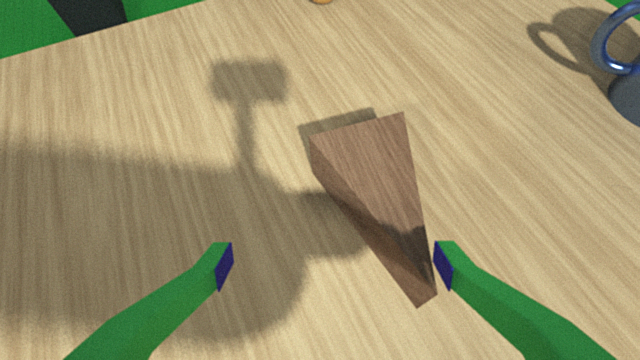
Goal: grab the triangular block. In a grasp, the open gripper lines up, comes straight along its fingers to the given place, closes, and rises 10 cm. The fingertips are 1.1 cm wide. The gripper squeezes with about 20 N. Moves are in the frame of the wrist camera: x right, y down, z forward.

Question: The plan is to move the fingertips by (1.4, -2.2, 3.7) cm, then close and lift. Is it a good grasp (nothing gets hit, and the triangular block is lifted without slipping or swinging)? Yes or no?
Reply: Yes
